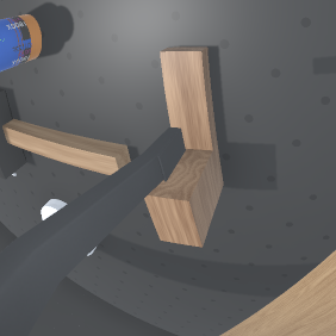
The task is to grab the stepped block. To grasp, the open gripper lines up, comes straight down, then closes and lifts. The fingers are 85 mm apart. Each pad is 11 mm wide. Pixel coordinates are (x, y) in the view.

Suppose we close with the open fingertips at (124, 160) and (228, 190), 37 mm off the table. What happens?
It's held firmly, and lifts cleanly.
